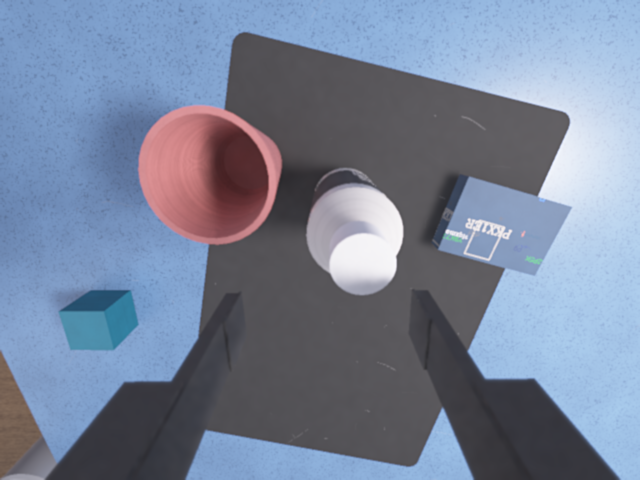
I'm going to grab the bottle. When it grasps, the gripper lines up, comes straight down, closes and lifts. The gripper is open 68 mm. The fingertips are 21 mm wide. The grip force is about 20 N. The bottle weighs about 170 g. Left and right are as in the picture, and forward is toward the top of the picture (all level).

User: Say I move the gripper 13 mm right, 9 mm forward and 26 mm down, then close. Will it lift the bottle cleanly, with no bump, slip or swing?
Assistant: Yes.

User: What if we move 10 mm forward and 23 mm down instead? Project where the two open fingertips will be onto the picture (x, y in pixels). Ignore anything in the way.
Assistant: [254, 269] and [399, 266]

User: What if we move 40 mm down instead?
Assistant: [263, 273] and [390, 271]

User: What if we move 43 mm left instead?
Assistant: [141, 312] and [304, 310]

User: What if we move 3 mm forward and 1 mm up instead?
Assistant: [243, 309] and [411, 307]
